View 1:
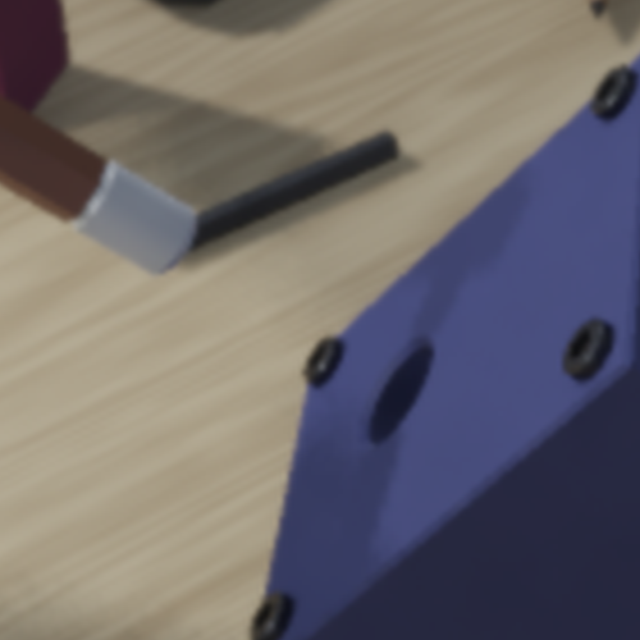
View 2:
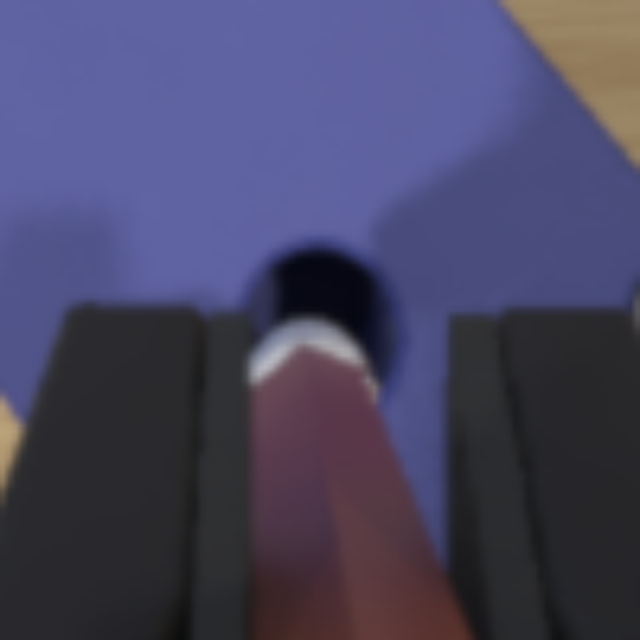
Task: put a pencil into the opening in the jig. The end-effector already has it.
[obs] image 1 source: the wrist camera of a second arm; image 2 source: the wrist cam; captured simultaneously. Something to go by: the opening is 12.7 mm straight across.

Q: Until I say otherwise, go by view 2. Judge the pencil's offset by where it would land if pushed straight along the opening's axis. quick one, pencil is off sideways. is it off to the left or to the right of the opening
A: to the left
